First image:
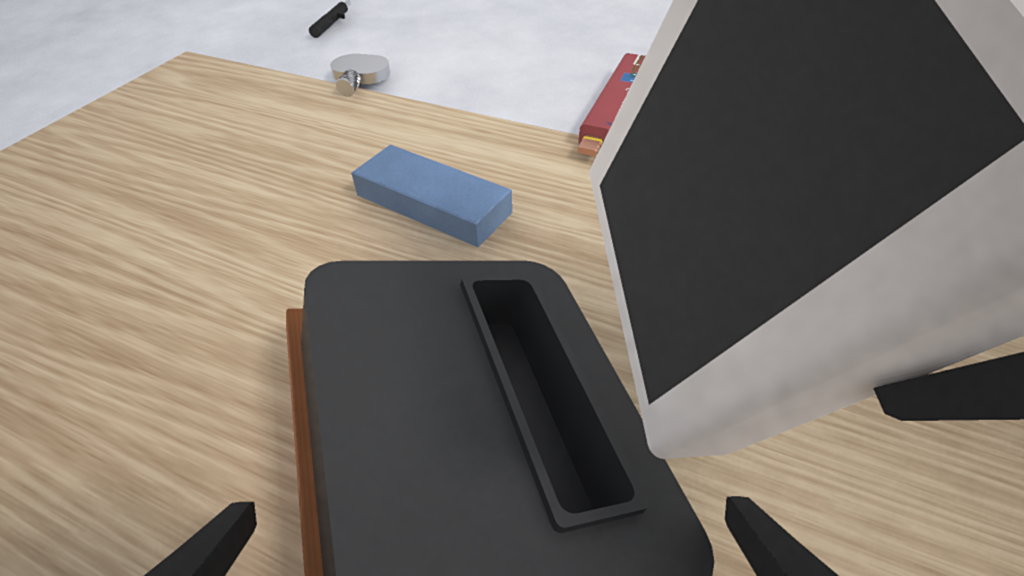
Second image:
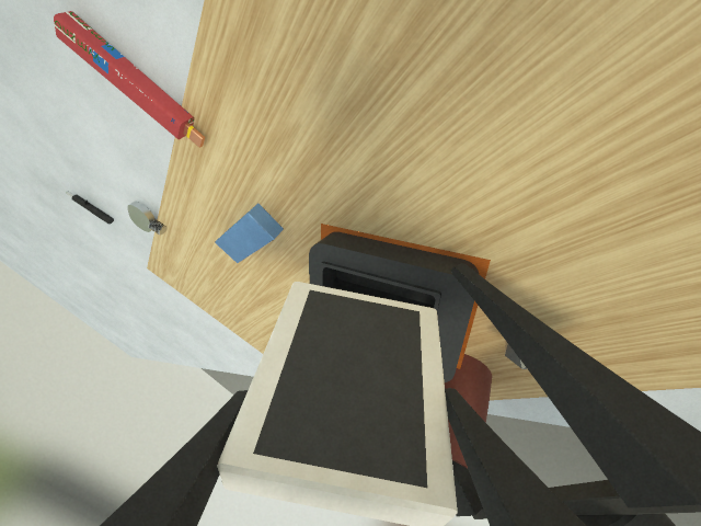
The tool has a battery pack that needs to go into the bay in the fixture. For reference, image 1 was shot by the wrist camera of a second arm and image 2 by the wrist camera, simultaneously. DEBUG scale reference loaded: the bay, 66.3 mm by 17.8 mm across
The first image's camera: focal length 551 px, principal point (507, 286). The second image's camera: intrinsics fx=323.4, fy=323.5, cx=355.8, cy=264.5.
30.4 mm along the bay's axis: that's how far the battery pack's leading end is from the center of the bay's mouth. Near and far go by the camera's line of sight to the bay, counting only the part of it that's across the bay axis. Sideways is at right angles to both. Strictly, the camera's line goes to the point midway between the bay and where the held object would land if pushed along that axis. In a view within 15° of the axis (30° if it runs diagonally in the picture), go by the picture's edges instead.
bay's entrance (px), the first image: (543, 374)
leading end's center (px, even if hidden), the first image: (651, 295)
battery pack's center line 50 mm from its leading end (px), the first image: (813, 116)
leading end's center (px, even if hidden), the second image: (362, 306)
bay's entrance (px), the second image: (374, 294)
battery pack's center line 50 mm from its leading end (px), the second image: (347, 410)
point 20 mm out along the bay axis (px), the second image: (360, 313)
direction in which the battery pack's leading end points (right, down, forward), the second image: [0.12, -0.61, 0.78]
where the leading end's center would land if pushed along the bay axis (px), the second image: (384, 276)
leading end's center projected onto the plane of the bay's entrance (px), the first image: (595, 385)

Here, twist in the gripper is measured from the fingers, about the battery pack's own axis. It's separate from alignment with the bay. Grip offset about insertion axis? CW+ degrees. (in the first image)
+9°

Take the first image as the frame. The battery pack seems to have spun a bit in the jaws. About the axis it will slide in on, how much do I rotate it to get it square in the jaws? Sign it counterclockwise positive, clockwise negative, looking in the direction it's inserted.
9°

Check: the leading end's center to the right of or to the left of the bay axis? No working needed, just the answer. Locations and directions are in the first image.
right

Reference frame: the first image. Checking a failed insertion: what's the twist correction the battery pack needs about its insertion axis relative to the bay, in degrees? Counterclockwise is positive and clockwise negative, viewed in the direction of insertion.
9°

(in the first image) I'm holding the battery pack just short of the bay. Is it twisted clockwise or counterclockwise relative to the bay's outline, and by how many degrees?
Clockwise, 9 degrees.

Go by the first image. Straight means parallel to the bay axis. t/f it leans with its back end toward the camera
true

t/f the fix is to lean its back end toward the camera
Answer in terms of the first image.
false
